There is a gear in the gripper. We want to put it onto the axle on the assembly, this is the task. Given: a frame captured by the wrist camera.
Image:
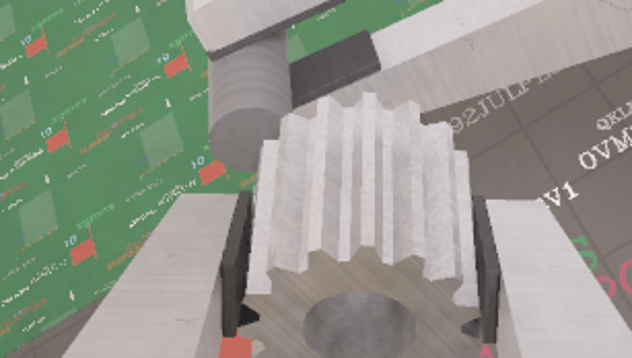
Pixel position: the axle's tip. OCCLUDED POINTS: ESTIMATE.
(251, 140)
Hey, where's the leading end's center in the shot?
(362, 174)
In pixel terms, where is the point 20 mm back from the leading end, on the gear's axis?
(360, 302)
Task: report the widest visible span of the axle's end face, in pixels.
86 px
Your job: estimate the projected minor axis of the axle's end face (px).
64 px
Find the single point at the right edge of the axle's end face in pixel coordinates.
(294, 136)
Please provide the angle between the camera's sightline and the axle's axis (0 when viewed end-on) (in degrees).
41°
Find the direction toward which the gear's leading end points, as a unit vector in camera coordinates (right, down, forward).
[0.03, -0.61, 0.79]
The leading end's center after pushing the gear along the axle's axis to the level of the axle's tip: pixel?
(357, 138)
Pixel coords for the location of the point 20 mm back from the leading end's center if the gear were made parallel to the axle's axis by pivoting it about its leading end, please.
(380, 301)
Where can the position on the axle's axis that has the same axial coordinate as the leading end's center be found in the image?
(252, 177)
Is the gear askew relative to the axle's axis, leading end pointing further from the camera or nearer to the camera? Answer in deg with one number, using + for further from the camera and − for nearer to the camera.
0
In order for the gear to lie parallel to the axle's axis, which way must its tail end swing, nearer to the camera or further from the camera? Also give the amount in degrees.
0°
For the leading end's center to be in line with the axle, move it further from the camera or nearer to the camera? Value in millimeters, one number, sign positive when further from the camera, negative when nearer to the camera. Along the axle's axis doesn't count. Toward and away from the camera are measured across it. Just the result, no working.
-1
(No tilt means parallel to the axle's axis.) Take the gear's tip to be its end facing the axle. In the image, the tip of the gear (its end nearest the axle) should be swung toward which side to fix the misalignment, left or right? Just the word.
left
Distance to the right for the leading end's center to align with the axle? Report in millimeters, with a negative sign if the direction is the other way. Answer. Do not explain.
-13
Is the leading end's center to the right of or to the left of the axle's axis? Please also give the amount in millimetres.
Right, 13 mm
